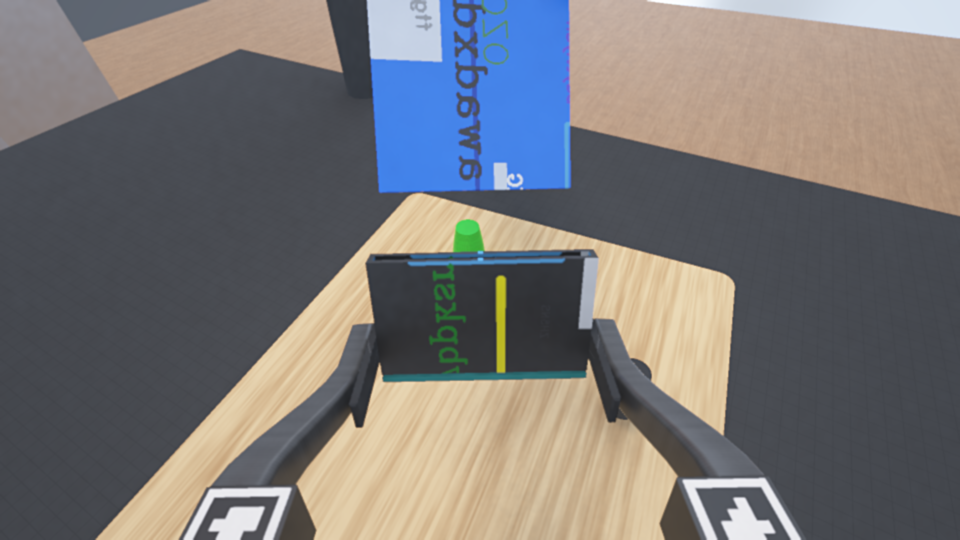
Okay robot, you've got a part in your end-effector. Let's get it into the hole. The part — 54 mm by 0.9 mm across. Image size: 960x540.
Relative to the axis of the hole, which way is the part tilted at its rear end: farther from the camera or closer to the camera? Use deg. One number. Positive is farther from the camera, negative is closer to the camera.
18

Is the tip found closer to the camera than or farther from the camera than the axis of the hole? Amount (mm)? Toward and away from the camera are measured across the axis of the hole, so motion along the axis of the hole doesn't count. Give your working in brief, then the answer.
Tip at (479, 190), hole at (481, 255)
Gap along the axis ≈ 13.1 mm
Pushed straight in, it lands at (480, 234)
Its miss has a component of 21.1 px farther from the camera
Scale that way ≈ 1.39 px/mm
Offset = 21.1 / 1.39 = 15.2 mm
=> 15.2 mm farther

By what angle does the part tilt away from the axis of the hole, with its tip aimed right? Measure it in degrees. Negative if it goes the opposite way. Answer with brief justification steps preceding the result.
Tip at (479, 190)
30 mm back along its center line: (475, 76)
If it were straight, that would be at (476, 71)
The difference has a component of 1.3 px left
At about 3.88 px/mm, that's 1.3 / 3.88 = 0.3 mm
Its rear end leans asin(0.3 / 30) = 1° that way, so its tip points right
=> 1

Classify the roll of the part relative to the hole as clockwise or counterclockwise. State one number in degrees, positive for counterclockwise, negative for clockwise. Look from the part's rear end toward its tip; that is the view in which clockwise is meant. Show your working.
Across its tip, its midline runs from (384, 192) to (565, 188)
Matched to the hole, that would run from (386, 193) to (571, 187)
So it's rolled about 13° counterclockwise
=> 13

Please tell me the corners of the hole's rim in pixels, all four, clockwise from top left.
(374, 255), (588, 251), (591, 255), (372, 260)

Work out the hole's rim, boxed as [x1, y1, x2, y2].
[372, 251, 591, 260]

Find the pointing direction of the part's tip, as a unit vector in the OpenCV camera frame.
[0.03, 0.99, 0.13]
